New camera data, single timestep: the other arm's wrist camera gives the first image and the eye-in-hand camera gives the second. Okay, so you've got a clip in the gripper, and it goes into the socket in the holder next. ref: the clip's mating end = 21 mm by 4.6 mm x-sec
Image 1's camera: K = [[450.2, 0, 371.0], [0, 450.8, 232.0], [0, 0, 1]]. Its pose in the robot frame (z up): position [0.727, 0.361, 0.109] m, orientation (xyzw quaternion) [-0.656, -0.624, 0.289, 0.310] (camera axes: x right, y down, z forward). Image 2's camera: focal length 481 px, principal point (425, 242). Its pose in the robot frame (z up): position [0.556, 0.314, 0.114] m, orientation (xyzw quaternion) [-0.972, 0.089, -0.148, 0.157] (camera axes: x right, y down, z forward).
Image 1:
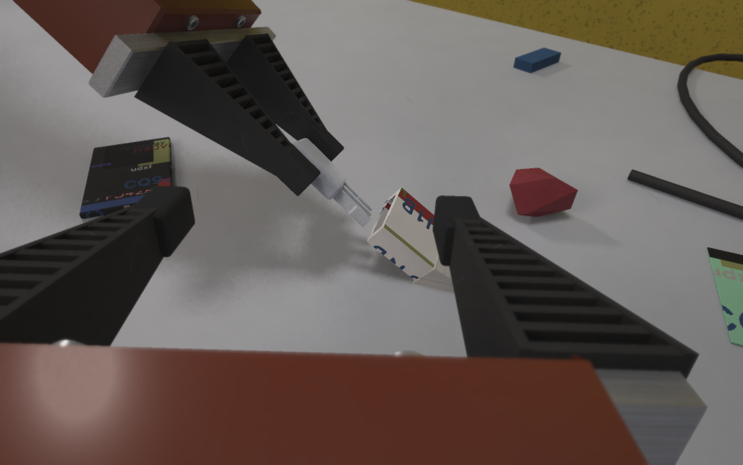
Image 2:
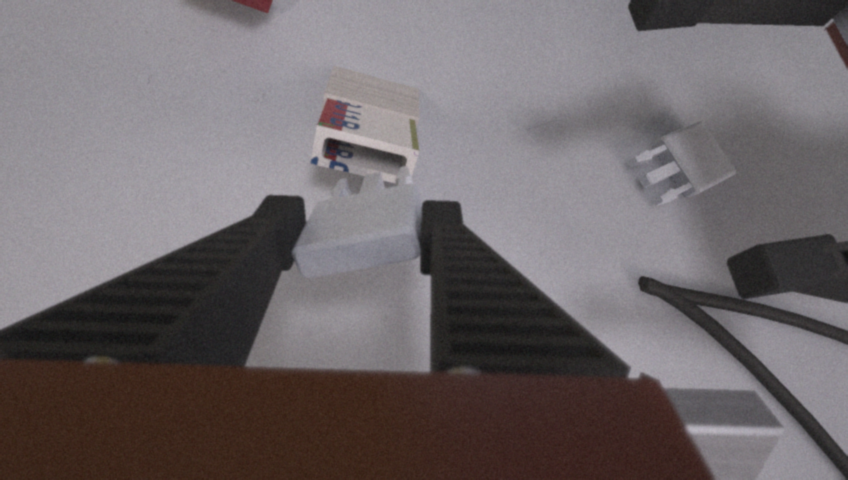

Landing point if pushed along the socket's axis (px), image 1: (376, 224)
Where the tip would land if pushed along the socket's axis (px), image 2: (375, 173)
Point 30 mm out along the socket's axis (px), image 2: (359, 210)
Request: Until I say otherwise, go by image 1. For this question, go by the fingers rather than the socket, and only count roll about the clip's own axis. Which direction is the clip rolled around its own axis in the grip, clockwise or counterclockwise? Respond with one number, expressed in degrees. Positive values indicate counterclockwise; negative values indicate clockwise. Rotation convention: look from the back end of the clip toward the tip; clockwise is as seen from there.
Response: 14
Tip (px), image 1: (367, 217)
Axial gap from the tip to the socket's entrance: 0.43 cm
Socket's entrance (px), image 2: (364, 157)
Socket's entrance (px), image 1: (384, 213)
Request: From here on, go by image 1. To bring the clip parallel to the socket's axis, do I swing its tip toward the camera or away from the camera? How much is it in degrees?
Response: Away, 2°
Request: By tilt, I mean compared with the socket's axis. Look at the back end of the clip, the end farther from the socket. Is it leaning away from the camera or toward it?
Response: Away
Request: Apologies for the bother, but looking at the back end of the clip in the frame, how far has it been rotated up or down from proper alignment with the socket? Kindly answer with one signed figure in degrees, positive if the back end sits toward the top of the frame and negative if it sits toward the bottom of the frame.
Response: +5°
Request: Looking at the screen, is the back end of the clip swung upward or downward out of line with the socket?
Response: upward
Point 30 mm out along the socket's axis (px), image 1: (326, 164)
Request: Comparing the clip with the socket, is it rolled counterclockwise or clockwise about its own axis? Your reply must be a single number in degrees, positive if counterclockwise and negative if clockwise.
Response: 28
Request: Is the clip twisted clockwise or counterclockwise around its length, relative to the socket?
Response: Counterclockwise
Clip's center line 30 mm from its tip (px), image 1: (312, 163)
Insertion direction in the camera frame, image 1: [0.76, 0.62, 0.21]
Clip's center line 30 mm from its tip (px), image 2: (361, 232)
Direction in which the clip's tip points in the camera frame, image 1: [0.70, 0.69, 0.18]
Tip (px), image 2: (375, 180)
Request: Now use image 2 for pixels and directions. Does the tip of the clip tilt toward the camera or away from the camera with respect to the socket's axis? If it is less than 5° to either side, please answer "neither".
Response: neither
